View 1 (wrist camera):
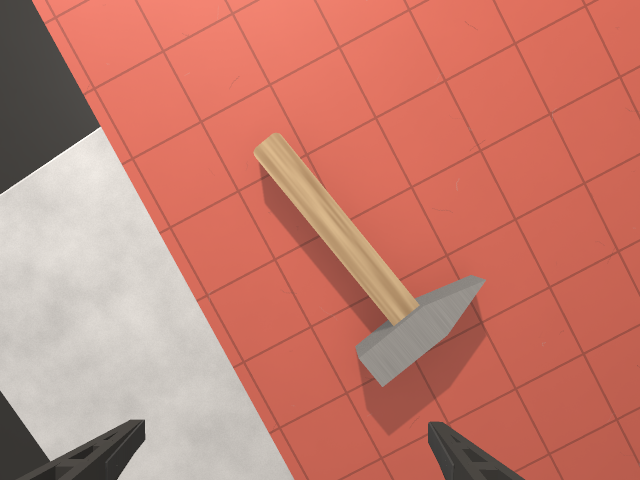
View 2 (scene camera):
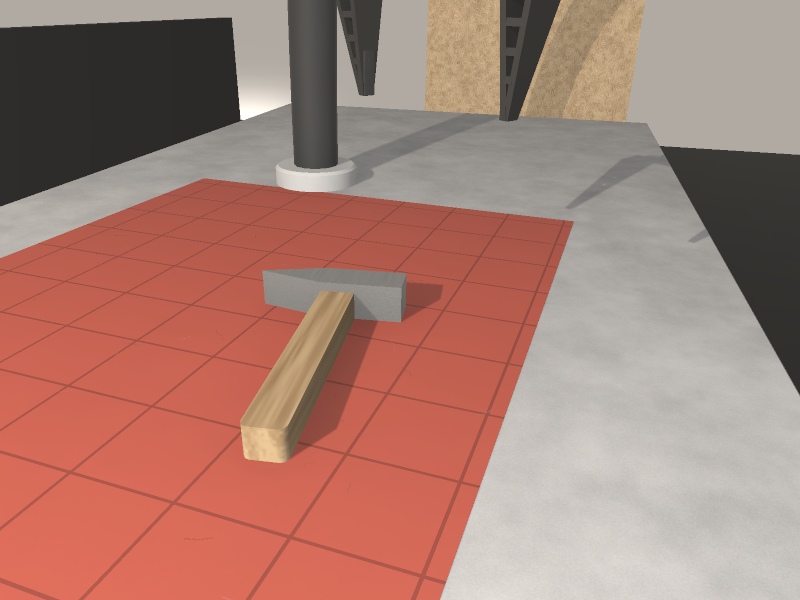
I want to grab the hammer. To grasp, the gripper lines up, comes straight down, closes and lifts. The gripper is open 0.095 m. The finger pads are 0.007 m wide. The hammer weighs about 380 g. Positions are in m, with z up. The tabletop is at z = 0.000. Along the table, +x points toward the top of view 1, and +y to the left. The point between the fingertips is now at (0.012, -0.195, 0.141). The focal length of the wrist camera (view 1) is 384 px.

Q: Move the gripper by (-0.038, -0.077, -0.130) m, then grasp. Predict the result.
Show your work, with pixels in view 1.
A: Open fingertips: (345, 381) and (485, 382)
Their height above the table: 0.011 m
Way in: clear.
The fingers overlap it by 0.013 m from their tips.
They only catch its edge, so the first finger pushes it aside.
Answer: A finger catches its edge, and pushes it aside.

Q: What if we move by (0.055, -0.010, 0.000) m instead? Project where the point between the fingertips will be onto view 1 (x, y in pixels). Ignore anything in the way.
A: (315, 267)

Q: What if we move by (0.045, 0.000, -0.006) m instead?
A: (287, 295)

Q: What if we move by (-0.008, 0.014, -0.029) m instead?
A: (259, 412)

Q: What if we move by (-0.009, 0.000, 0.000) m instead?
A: (286, 456)
